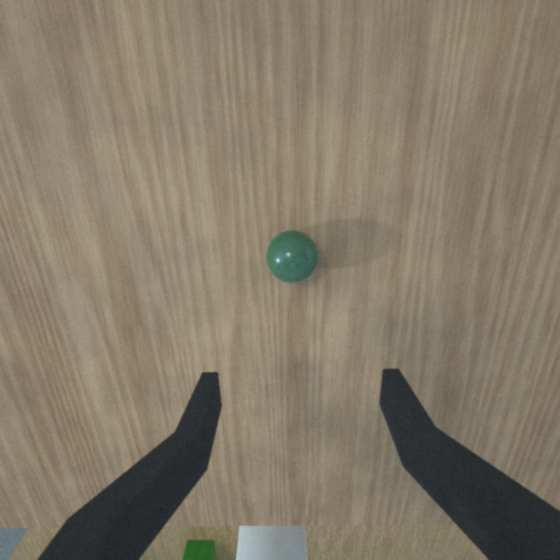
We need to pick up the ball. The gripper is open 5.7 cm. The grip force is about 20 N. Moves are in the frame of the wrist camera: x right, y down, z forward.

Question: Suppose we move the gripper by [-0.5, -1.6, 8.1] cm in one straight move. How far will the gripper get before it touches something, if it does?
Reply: All the way

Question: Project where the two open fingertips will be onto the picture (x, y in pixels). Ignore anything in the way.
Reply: [235, 318] and [330, 316]

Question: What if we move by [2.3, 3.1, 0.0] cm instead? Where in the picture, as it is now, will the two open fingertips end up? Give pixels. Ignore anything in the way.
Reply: [284, 476] and [445, 473]
